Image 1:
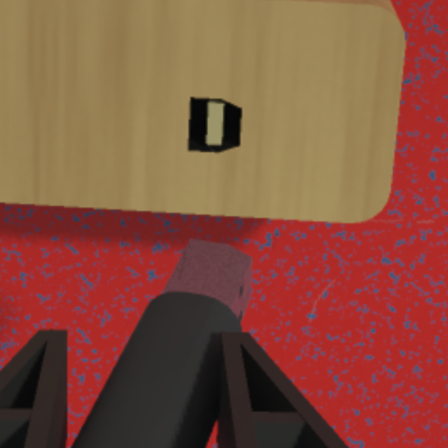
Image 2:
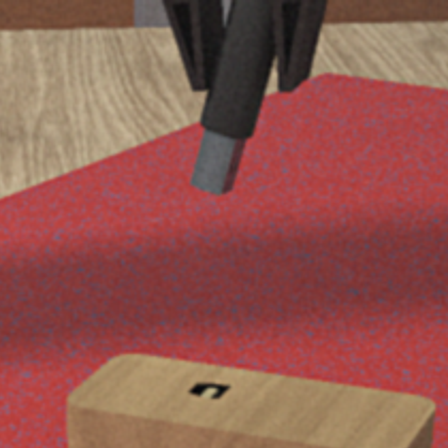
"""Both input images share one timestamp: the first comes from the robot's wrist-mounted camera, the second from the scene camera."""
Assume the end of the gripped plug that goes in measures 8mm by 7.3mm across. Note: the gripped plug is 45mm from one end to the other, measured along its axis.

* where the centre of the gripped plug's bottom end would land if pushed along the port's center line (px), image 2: [204, 383]
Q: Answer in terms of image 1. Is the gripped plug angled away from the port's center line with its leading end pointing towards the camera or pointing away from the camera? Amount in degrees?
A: towards, 7.3°
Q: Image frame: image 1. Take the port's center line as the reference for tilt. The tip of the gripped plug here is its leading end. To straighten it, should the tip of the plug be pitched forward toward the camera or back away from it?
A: The tip should be pitched back away from the camera.
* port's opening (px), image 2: [208, 390]
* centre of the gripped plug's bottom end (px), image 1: [221, 272]
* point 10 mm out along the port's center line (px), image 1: [212, 149]
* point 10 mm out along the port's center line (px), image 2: [210, 345]
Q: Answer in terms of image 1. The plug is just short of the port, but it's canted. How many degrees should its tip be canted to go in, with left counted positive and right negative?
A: +12.0°
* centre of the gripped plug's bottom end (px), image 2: [209, 188]
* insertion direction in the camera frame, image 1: [0.04, -0.32, 0.95]
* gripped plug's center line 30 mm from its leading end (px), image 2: [250, 41]
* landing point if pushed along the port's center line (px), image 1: [228, 145]
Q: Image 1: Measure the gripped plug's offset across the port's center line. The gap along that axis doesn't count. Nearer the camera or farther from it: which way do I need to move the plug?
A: Nearer the camera.
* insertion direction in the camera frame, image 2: [0.01, 0.87, 0.49]
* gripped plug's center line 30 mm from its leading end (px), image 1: [143, 439]
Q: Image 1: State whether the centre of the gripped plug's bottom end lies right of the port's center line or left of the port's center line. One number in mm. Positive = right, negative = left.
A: 2.2
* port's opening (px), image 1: [214, 125]
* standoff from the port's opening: 42.6 mm
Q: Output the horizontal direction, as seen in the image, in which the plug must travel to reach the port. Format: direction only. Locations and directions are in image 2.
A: right
